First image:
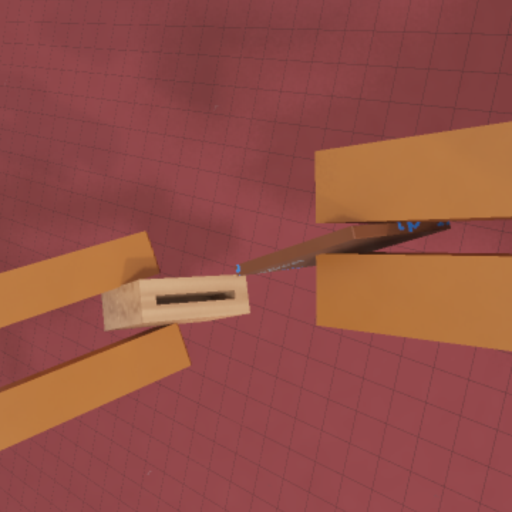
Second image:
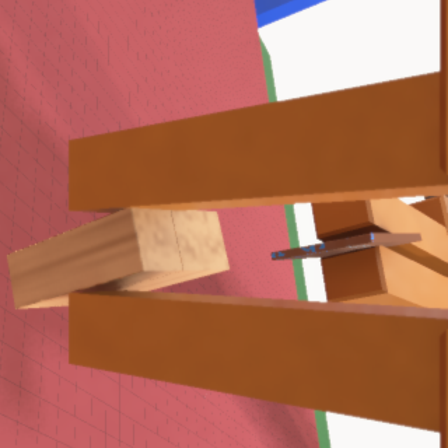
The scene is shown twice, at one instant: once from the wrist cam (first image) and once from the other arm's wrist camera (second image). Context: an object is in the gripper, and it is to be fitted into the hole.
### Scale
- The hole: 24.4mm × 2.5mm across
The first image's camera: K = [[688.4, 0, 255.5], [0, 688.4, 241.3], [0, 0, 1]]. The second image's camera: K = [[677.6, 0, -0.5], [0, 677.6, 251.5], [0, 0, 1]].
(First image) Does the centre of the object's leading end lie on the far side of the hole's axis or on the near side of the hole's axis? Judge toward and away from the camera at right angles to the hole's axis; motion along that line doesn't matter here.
near side
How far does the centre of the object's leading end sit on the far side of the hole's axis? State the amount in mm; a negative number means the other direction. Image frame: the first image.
-9.2
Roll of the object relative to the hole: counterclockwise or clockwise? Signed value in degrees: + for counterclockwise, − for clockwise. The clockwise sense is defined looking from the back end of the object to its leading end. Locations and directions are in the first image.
4
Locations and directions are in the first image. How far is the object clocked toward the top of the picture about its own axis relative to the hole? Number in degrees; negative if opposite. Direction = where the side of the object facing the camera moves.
-4
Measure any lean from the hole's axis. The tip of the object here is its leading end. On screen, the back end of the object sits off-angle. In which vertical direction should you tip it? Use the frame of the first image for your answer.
Down
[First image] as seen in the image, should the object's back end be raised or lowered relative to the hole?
it should be lowered.
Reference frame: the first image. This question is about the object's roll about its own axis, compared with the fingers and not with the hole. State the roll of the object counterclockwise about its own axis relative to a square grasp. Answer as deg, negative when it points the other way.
4
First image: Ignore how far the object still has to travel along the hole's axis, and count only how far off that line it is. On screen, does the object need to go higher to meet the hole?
No
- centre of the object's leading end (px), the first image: [283, 264]
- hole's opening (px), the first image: [197, 297]
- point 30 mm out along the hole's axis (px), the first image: [262, 281]
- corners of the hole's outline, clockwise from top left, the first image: [155, 295], [234, 290], [235, 298], [156, 305]
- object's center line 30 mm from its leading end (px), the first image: [395, 230]
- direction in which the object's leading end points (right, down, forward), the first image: [-0.58, 0.22, 0.78]
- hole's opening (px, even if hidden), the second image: [153, 261]
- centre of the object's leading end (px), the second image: [318, 247]
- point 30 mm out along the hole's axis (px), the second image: [236, 260]
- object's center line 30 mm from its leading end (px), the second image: [369, 245]
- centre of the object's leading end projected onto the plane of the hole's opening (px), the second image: [190, 245]
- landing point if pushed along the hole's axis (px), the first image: [165, 296]
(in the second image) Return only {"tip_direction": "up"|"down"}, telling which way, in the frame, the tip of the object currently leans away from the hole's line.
{"tip_direction": "down"}
